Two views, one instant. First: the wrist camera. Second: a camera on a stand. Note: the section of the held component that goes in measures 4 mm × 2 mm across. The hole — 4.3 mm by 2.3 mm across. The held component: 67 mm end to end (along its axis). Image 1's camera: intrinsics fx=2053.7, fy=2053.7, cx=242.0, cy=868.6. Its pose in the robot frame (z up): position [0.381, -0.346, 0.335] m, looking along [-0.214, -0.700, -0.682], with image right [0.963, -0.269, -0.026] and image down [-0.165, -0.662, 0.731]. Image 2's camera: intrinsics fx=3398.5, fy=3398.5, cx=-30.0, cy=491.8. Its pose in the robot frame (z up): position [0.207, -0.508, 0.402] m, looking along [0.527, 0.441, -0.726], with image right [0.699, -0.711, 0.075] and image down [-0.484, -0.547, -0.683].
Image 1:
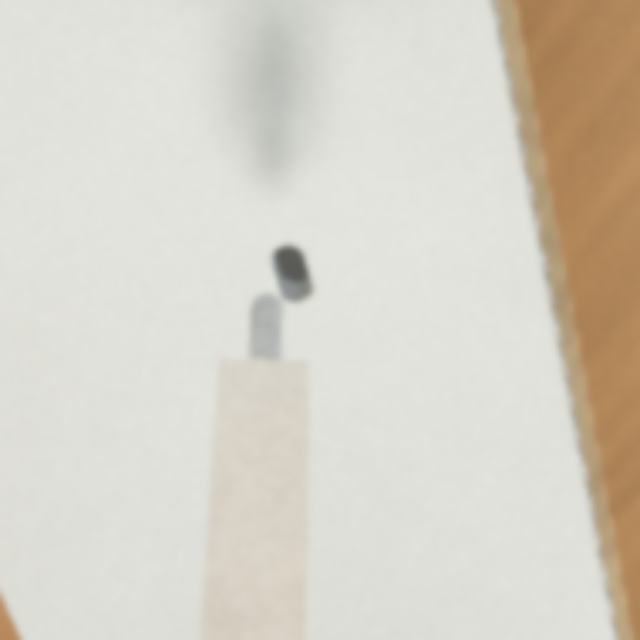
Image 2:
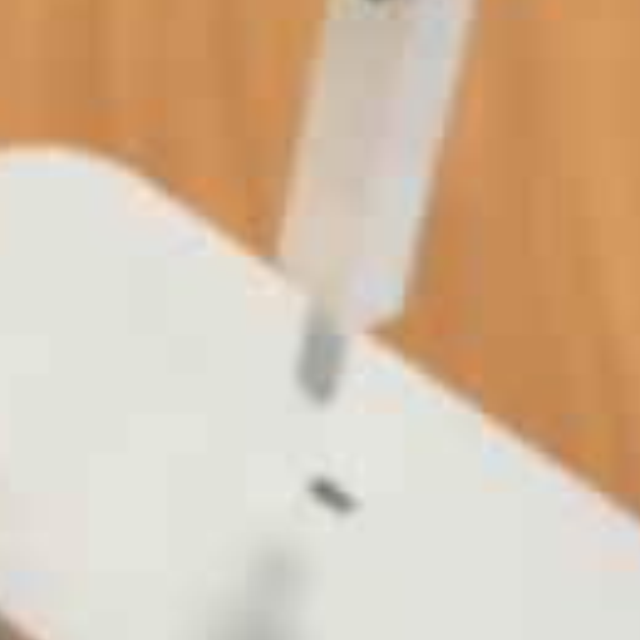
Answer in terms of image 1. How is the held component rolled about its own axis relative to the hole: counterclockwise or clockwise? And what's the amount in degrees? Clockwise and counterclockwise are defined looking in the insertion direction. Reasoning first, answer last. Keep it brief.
Across its tip, its midline runs from (253, 315) to (280, 316)
Matched to the hole, that would run from (253, 319) to (279, 313)
So it's rolled about 16° clockwise
=> Clockwise, 16 degrees
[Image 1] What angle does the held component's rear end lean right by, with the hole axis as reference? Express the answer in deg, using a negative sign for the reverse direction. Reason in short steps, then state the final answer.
Tip at (266, 316)
20 mm back along its center line: (258, 524)
If it were straight, that would be at (260, 521)
The difference has a component of 1.6 px left
At about 18.7 px/mm, that's 1.6 / 18.7 = 0.1 mm
Its rear end leans asin(0.1 / 20) = 0° that way
=> 0
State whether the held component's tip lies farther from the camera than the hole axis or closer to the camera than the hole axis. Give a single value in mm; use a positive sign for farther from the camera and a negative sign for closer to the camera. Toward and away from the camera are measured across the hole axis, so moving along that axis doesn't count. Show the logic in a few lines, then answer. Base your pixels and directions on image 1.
Image 1: tip at (266, 316), hole at (291, 275)
Image 2: tip at (314, 392), hole at (331, 494)
Let g be the gap along the axis, d the offset away from image 1's camera, and s the offset to the right in image 1
s ≈ -1.5 mm
In image 1 it looks 2.4 mm out along the axis: 0.51 g + 0.86 d + 0.01 s = 2.4
In image 2 it looks 7.1 mm out along the axis: 0.7 g - 0.53 d + 0.48 s = 7.1
Solving: g = 9.2 mm, d = -2.6 mm
=> -2.6
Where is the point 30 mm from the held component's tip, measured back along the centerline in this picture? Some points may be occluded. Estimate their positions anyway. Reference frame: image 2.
(381, 83)
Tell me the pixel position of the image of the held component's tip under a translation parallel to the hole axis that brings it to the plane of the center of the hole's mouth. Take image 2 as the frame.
(296, 477)
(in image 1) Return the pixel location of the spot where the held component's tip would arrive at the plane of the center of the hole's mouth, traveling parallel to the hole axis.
(269, 236)
